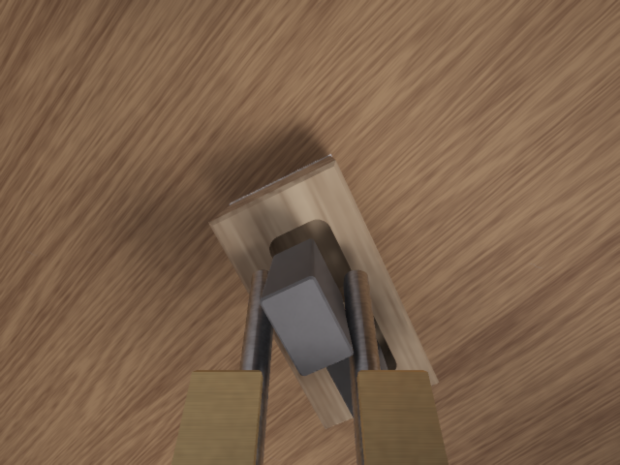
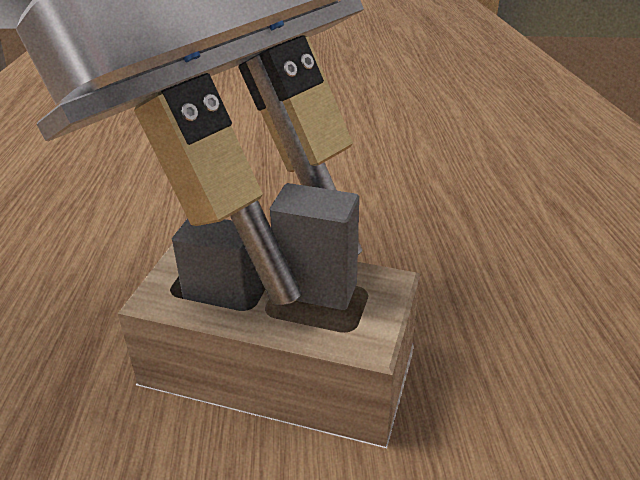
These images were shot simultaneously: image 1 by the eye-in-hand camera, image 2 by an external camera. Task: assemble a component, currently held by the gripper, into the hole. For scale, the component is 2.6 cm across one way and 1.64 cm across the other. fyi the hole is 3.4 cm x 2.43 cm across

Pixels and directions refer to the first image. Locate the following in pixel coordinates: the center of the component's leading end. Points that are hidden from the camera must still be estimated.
(308, 277)
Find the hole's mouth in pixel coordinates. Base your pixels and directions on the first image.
(314, 268)
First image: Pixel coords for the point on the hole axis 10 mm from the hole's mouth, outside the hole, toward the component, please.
(314, 278)
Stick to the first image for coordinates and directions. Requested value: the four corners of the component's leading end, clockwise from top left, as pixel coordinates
(274, 256), (311, 239), (340, 297), (304, 313)
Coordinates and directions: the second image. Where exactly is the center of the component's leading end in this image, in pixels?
(317, 289)
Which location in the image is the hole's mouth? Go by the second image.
(317, 301)
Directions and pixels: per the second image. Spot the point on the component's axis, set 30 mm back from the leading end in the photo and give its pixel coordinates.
(315, 222)
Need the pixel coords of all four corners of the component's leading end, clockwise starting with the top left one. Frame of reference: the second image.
(291, 270), (355, 282), (344, 310), (277, 296)
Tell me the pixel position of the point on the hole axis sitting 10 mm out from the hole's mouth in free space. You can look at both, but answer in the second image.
(316, 280)
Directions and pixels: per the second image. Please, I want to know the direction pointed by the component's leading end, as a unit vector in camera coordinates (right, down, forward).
[0.01, 0.79, 0.61]
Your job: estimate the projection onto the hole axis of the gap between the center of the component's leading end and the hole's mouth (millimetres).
2.9 mm
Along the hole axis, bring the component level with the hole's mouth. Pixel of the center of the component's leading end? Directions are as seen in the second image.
(317, 295)
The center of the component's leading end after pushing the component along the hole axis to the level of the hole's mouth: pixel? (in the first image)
(308, 274)
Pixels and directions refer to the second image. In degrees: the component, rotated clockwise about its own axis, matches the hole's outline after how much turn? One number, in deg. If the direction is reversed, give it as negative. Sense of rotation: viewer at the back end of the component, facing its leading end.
0
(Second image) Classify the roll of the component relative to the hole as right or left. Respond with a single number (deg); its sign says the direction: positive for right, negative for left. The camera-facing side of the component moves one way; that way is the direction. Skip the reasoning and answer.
0
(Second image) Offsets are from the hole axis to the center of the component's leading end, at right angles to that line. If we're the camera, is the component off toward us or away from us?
away from us
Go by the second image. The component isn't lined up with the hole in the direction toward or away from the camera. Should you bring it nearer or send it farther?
Nearer
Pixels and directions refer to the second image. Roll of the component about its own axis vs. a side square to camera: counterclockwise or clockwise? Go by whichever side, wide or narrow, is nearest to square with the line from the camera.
Clockwise
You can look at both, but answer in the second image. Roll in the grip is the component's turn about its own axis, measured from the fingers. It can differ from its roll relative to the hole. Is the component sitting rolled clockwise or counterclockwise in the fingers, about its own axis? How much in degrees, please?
Counterclockwise, 26°
